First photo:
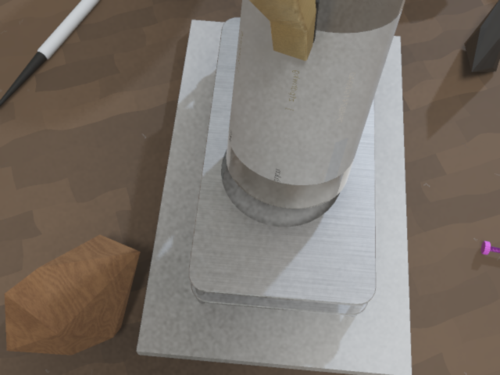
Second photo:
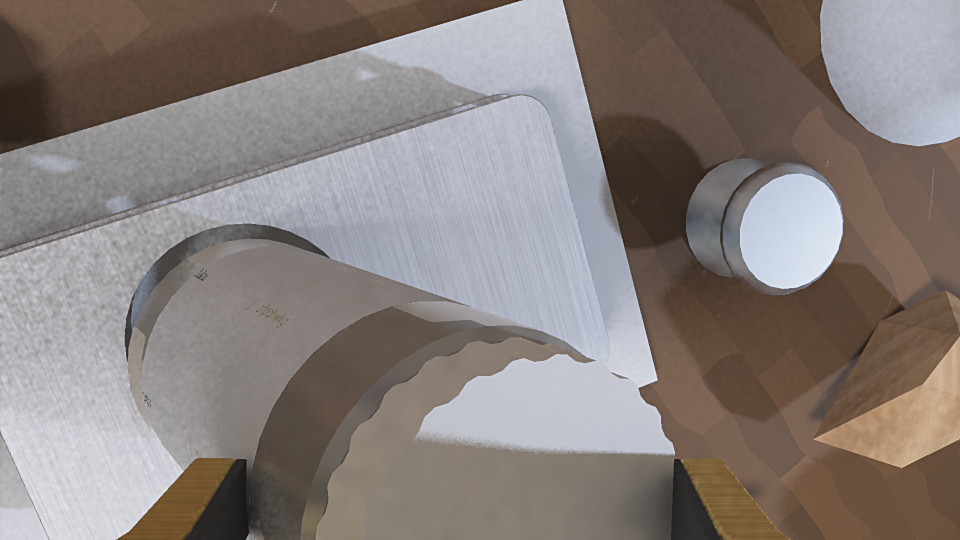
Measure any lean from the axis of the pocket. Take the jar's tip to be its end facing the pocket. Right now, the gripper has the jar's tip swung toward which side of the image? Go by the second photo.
Left

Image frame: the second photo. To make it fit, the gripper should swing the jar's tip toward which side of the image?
Right

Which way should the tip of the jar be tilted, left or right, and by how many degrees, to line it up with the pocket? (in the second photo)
Right, 16.4 degrees

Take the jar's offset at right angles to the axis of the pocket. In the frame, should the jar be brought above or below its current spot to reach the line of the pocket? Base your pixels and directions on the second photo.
Above
